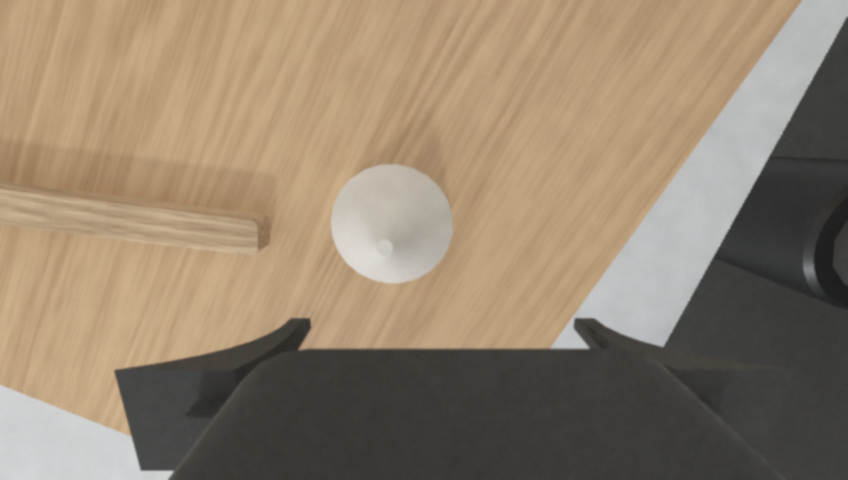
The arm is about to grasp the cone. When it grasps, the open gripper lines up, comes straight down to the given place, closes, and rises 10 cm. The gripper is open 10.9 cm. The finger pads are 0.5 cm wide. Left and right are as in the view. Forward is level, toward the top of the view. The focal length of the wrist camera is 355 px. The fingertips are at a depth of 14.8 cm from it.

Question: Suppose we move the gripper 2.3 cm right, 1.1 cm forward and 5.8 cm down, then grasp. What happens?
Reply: A finger hits the cone on the way in.

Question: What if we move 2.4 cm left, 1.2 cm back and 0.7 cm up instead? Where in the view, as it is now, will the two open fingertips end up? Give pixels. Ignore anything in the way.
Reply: (248, 357) and (517, 357)

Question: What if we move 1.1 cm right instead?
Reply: (336, 322) and (598, 322)

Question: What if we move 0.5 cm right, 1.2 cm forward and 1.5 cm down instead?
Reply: (330, 282) and (573, 282)
